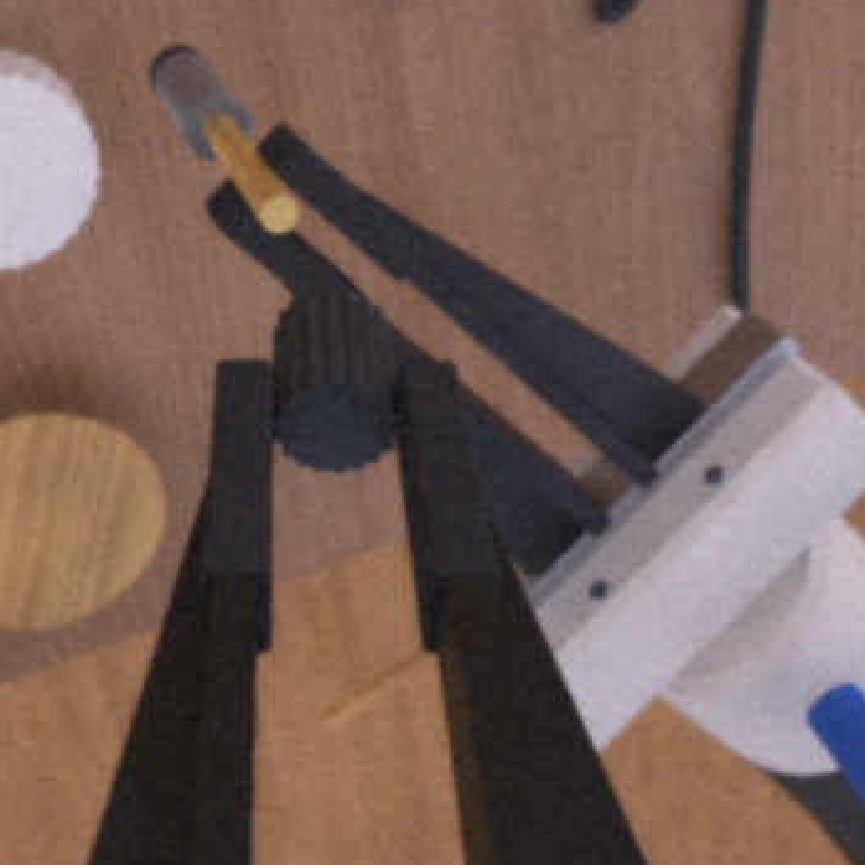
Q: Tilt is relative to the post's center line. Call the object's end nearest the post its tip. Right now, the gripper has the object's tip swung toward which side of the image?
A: Right

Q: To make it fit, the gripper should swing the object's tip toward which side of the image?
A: Left

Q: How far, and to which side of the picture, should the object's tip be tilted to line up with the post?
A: 14° to the left

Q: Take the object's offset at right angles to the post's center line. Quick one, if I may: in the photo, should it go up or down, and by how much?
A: Up, 6.9 mm

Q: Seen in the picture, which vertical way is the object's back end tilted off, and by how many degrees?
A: Down, 14°
